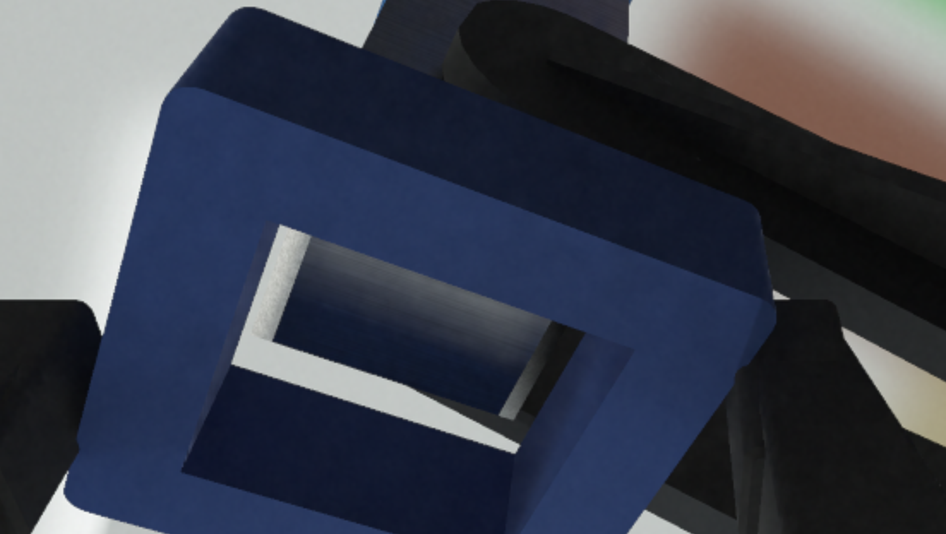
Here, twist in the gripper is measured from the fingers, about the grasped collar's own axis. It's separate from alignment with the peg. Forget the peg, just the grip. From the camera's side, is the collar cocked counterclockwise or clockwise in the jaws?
clockwise
